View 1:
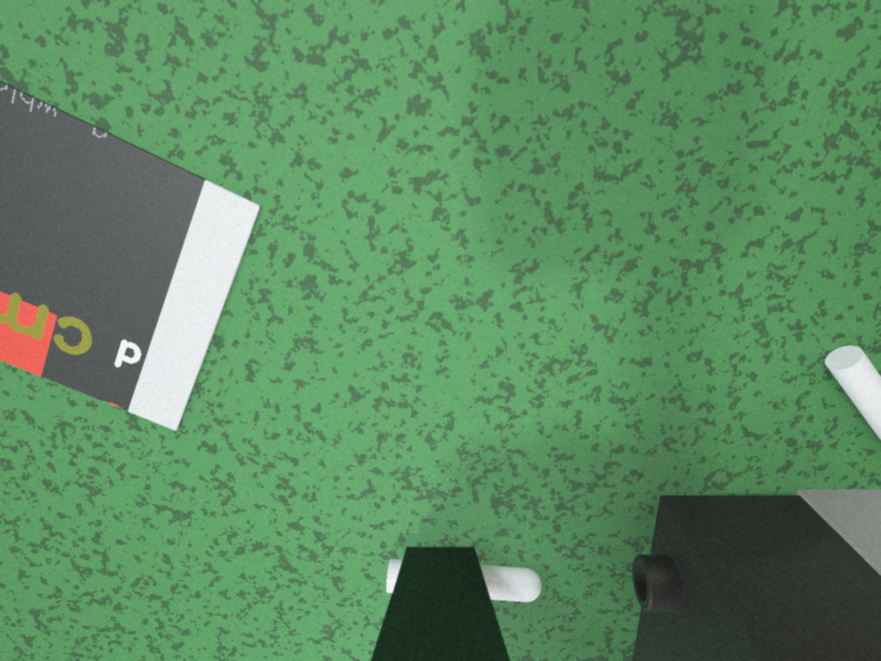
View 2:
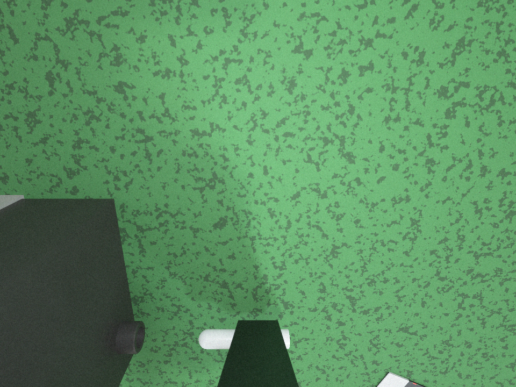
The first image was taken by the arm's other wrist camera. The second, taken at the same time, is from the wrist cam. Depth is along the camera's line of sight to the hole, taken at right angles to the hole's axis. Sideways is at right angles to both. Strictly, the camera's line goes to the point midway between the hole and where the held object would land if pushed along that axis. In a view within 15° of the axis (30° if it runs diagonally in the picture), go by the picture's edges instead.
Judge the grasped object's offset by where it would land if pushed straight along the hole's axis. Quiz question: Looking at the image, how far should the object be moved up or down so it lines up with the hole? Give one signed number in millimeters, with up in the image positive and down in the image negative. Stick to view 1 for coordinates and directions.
+0.7 mm

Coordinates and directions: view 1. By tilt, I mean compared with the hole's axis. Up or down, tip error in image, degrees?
Down 3°

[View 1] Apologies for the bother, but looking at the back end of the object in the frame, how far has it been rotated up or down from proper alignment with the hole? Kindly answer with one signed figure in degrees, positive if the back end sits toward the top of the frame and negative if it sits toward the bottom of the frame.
+3°

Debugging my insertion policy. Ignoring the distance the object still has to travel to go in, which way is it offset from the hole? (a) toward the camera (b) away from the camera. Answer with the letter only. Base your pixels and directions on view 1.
a
